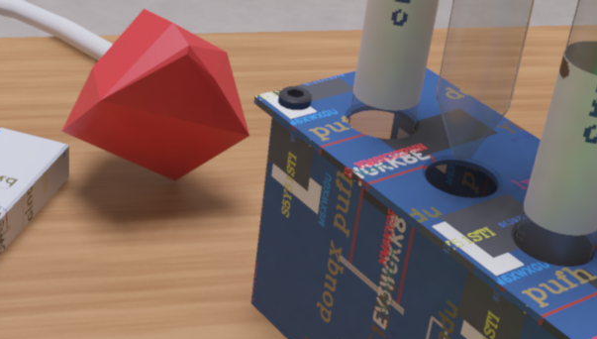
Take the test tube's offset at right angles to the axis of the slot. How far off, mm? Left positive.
1 mm
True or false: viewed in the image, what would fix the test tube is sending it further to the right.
True
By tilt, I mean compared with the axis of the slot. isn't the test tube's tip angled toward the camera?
no
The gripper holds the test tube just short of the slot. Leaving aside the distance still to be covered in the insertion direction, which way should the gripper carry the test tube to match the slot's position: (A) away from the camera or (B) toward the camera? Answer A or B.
A
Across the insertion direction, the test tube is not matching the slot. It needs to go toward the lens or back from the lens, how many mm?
Back from the lens, 2 mm.
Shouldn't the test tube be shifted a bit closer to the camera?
No
